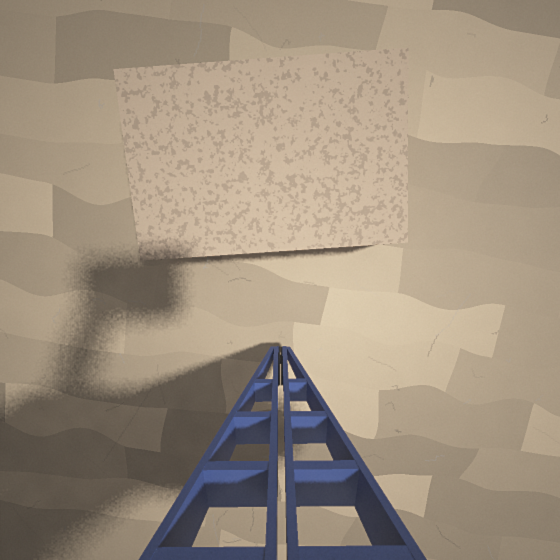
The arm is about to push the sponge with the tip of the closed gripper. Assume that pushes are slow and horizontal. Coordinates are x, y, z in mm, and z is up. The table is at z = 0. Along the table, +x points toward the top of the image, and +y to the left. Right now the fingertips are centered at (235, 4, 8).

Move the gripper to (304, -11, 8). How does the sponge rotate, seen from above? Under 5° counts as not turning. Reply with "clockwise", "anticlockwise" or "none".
anticlockwise
